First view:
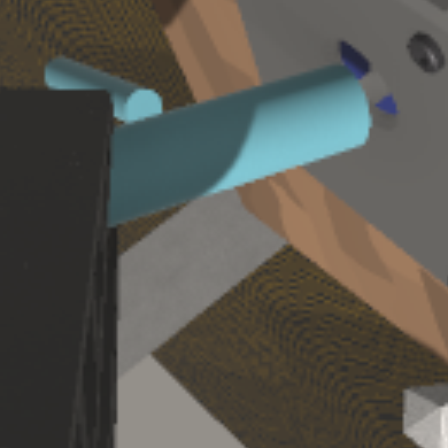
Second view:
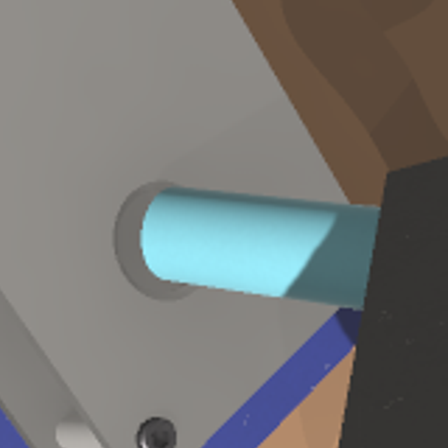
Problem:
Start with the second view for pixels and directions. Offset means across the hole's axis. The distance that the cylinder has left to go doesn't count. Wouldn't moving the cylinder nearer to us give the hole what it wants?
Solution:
No
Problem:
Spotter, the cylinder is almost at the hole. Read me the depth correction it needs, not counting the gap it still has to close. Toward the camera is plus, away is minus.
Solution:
-0.9 mm
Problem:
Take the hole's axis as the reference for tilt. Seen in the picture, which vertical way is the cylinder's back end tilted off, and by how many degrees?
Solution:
Down, 12.4°
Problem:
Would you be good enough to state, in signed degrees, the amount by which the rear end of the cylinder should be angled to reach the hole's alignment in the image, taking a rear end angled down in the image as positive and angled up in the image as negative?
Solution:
-12.4°
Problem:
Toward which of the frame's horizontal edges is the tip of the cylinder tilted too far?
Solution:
Toward the top edge
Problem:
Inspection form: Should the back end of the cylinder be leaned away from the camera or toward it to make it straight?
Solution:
The back end should be leaned 16.4° toward the camera.
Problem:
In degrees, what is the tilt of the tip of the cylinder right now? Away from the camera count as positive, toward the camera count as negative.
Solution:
-16.4°
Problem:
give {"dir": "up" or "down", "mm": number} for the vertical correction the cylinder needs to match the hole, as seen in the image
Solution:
{"dir": "down", "mm": 0.8}
